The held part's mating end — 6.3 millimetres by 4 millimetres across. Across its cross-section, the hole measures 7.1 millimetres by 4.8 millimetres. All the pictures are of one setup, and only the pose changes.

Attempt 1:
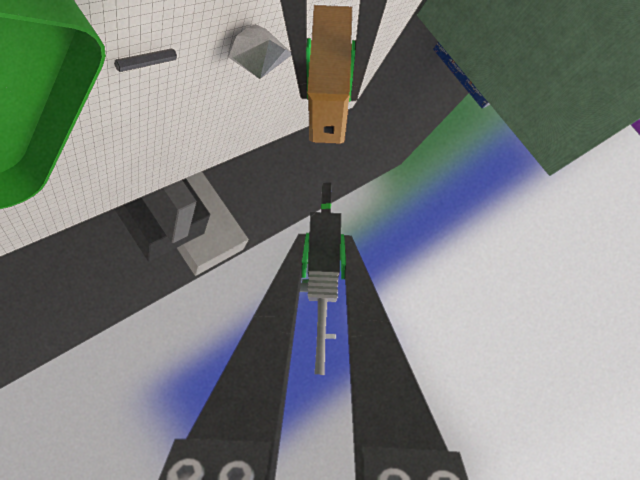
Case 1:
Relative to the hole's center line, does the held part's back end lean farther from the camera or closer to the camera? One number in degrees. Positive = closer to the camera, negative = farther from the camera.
-2.3
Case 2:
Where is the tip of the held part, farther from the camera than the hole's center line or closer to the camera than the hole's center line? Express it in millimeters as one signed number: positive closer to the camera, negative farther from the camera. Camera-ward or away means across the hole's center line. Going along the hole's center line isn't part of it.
1
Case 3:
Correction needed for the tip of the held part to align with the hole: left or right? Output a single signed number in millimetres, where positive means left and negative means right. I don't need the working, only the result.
0
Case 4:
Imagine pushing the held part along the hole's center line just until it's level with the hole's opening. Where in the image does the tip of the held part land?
(329, 128)
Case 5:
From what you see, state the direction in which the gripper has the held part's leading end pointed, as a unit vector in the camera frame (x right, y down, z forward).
[0.04, -0.97, 0.26]

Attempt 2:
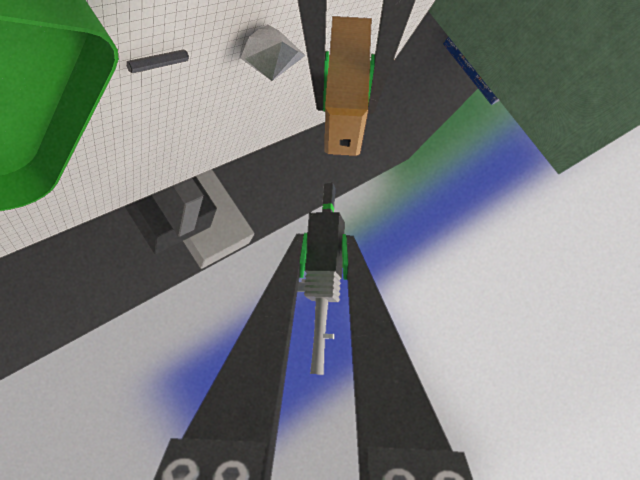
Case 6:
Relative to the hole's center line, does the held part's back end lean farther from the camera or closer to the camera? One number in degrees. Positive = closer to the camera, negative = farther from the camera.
0.0
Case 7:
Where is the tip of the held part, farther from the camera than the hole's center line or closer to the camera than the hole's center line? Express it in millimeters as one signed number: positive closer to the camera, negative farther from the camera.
0
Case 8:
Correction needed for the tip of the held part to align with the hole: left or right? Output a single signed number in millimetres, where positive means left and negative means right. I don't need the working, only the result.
-5
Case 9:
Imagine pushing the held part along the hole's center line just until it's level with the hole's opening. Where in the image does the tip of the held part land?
(332, 141)
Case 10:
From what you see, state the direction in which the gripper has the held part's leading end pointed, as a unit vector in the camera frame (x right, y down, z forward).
[0.07, -0.96, 0.28]

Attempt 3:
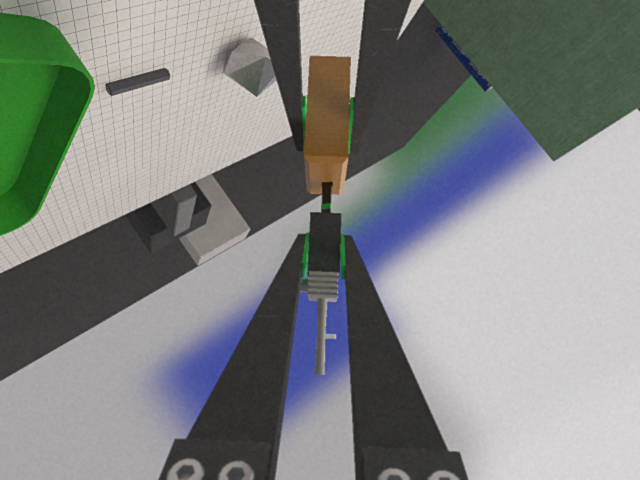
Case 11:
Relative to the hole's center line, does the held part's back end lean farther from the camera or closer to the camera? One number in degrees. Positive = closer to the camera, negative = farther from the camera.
0.0
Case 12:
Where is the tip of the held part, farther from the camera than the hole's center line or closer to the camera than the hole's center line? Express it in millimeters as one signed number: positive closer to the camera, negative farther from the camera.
0
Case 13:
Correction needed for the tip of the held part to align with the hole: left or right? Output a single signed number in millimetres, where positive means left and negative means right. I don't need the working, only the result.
0
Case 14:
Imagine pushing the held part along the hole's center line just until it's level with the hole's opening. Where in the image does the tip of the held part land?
(327, 184)
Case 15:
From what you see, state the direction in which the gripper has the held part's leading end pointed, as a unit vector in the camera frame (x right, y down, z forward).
[0.04, -0.97, 0.26]

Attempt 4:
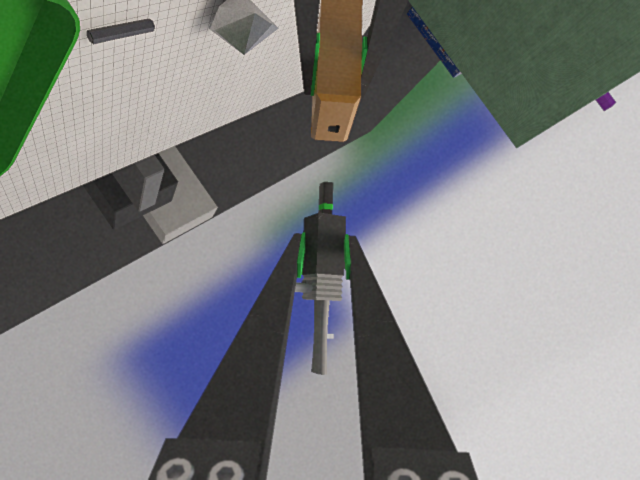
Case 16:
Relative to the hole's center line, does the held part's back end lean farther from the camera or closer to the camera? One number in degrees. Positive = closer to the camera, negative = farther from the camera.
-4.1
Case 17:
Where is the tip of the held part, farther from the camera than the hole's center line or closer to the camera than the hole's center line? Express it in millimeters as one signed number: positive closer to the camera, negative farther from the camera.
-2
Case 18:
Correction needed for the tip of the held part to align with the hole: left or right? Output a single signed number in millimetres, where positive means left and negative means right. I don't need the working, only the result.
-2
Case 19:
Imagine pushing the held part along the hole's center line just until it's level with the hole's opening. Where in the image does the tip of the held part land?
(327, 131)
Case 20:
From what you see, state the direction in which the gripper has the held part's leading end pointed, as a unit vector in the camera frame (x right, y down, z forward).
[0.04, -0.99, 0.15]

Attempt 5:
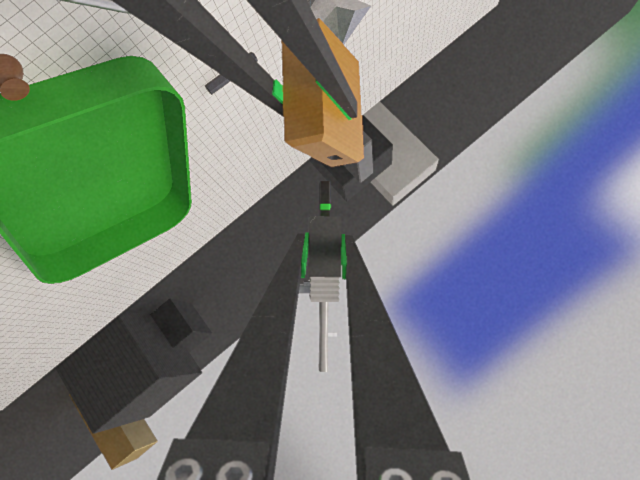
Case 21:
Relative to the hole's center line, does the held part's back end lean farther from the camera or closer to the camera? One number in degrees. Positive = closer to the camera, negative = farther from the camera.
-6.2
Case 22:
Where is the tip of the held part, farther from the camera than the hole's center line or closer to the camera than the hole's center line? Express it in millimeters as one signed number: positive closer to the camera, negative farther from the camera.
-2
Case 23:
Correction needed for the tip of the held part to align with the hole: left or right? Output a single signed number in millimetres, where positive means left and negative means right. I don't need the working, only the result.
-4
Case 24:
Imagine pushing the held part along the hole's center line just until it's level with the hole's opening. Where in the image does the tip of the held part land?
(323, 159)
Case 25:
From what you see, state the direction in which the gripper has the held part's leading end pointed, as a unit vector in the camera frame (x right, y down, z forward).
[0.01, -1.00, 0.00]

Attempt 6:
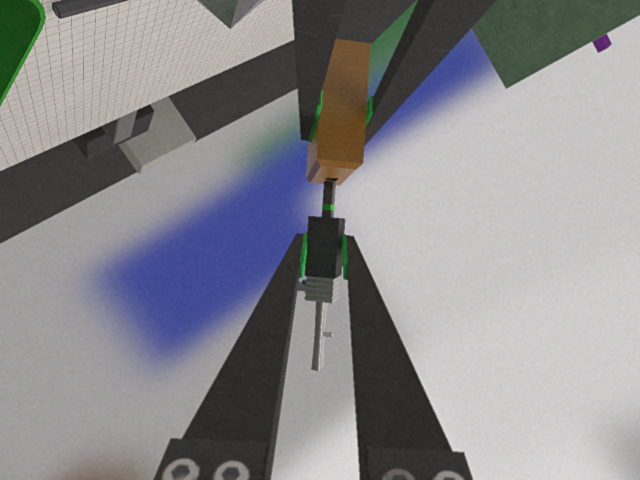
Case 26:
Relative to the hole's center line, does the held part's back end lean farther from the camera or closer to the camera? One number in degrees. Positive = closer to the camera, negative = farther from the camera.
-5.8
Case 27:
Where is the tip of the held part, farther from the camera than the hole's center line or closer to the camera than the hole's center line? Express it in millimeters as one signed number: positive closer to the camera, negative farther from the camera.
-3
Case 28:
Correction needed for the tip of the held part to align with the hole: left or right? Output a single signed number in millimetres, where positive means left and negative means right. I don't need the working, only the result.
-1
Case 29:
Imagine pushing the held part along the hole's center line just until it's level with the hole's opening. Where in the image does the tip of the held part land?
(329, 180)
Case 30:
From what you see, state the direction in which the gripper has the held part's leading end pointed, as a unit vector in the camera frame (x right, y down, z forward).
[0.07, -1.00, -0.04]

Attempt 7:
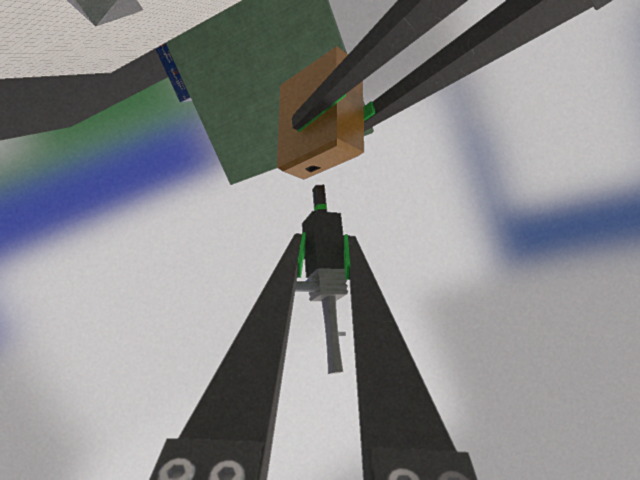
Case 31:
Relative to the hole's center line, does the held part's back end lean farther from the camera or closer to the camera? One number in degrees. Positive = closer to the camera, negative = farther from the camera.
3.7
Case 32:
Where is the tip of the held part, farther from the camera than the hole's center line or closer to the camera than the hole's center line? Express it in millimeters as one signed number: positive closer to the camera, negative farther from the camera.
3
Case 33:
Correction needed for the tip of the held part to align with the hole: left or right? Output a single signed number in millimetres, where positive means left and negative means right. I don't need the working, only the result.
3
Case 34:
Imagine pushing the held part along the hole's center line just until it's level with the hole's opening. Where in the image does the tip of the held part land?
(318, 165)
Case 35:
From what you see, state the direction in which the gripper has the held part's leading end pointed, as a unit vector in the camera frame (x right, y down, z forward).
[-0.09, -0.93, 0.35]

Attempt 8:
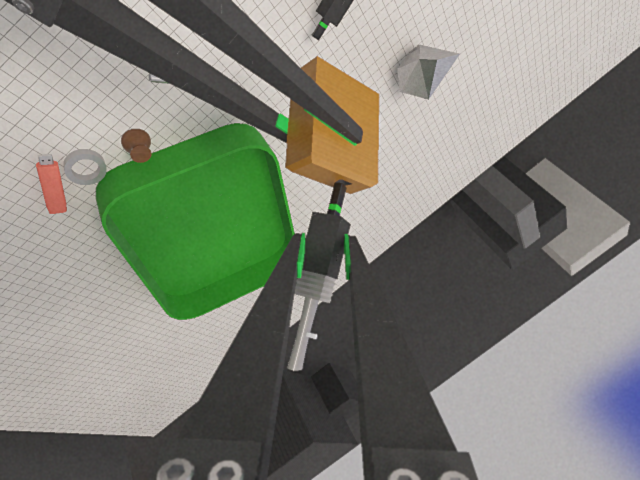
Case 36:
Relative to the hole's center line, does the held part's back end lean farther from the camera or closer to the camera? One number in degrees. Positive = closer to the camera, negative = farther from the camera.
-7.2
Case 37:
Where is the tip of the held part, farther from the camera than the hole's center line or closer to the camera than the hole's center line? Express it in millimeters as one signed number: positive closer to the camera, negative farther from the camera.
1
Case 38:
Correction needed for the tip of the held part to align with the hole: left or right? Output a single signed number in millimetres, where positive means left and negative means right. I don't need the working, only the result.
-1
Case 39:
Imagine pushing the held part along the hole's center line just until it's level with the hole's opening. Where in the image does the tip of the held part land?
(340, 182)
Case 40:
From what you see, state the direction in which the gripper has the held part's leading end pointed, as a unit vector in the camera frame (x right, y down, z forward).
[0.24, -0.96, 0.12]
